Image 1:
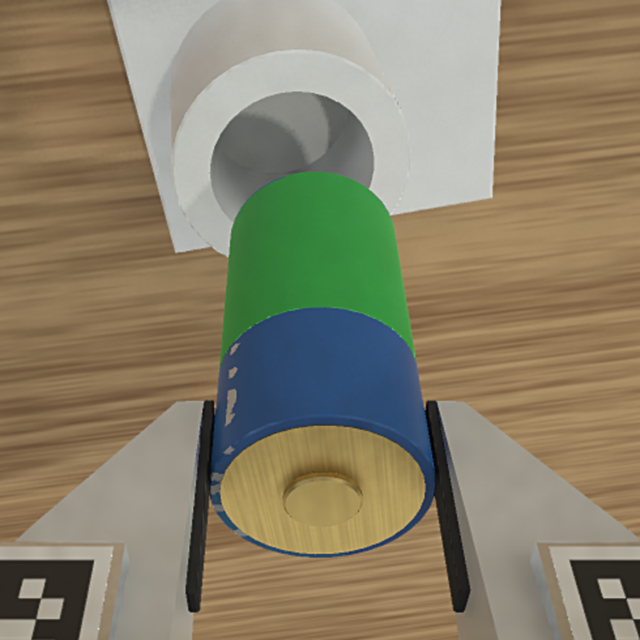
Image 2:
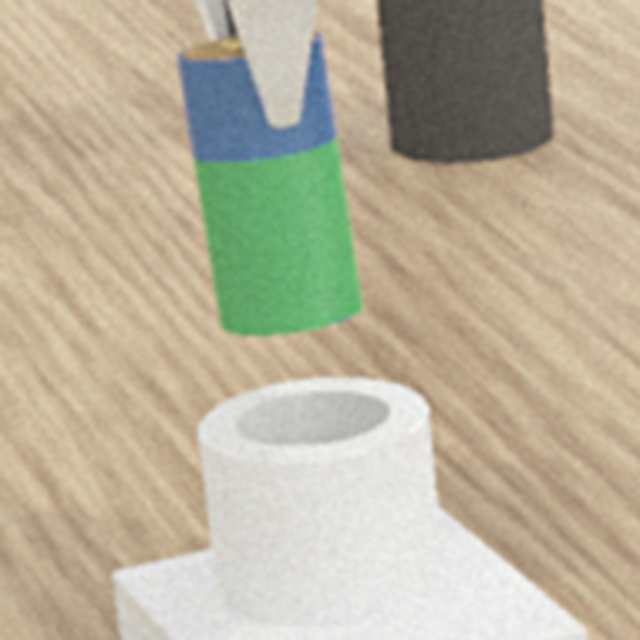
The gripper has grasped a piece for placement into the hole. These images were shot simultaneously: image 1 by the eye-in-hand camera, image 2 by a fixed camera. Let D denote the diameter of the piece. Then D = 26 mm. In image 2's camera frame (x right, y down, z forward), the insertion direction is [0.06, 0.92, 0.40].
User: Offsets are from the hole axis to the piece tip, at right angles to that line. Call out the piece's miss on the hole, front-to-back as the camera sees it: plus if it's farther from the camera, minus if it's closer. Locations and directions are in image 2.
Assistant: -1 mm
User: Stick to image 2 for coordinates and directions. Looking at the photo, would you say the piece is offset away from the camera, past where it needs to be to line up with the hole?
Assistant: No
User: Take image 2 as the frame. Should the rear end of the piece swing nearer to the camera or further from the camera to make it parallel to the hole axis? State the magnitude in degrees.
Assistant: 6° nearer
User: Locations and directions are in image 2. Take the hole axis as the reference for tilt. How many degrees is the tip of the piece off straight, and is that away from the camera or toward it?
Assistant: 6°, toward the camera
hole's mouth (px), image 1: [292, 172]
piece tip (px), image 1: [312, 244]
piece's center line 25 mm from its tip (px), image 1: [316, 349]
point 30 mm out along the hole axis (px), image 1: [315, 271]
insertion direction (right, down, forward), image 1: [-0.11, -0.68, 0.73]
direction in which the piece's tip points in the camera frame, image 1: [0.00, -0.70, 0.71]
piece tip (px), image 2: [292, 318]
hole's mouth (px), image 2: [312, 418]
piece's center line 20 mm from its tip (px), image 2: [275, 210]
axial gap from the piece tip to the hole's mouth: 20 mm
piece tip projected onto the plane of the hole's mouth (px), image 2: [303, 421]
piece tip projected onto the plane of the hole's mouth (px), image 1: [297, 181]
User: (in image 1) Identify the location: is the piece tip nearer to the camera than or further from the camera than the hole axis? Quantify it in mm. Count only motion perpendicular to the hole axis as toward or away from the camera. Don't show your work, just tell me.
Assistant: 2 mm further
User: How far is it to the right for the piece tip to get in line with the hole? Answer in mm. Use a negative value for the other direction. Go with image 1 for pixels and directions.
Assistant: 0
